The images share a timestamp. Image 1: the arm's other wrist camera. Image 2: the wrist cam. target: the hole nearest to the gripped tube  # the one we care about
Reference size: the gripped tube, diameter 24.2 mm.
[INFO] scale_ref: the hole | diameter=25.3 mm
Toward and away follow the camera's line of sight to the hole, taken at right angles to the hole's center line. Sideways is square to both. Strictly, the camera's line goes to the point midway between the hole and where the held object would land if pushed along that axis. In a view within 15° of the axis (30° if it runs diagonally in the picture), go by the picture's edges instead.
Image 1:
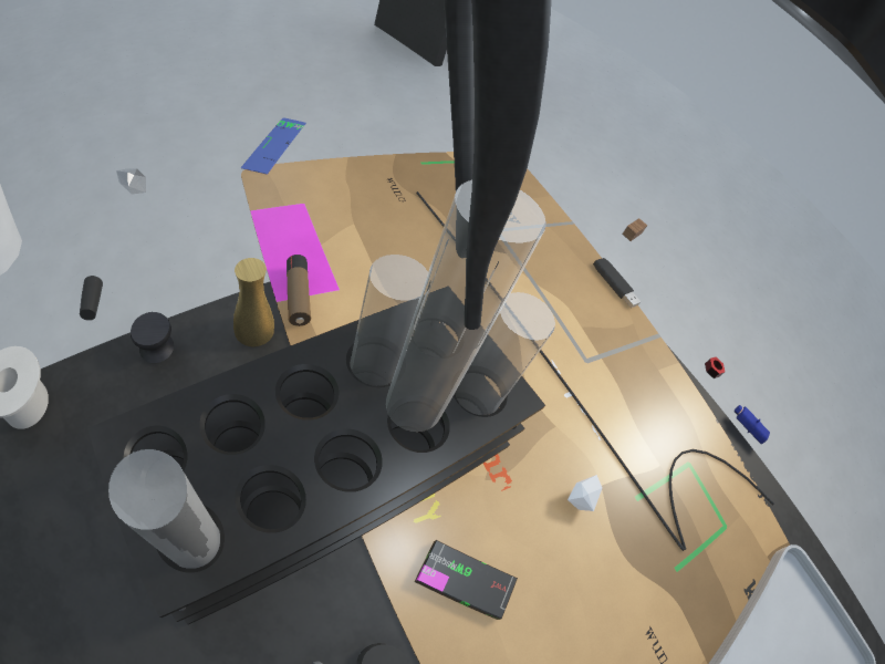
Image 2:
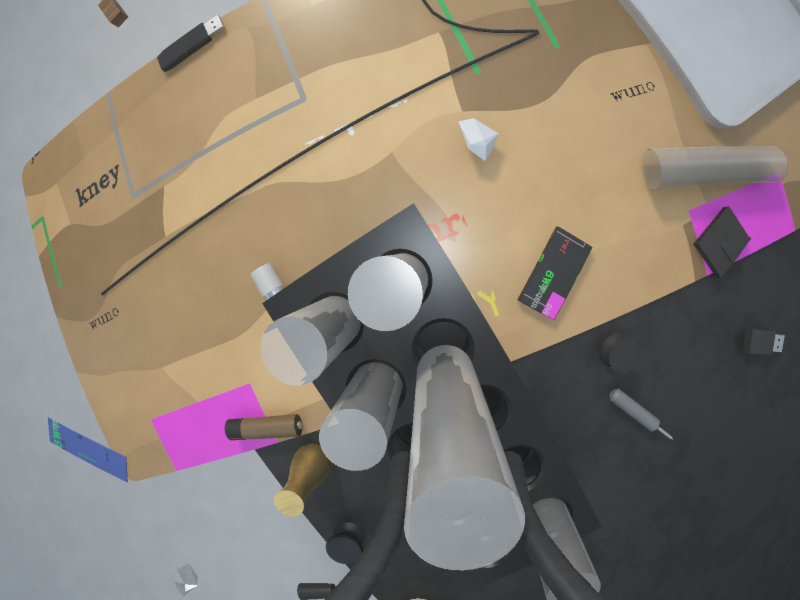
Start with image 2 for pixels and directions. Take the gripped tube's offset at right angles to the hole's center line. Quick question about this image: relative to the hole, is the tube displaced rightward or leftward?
It's displaced rightward.
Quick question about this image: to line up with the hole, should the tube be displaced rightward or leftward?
It should be displaced leftward.
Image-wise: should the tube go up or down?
Up
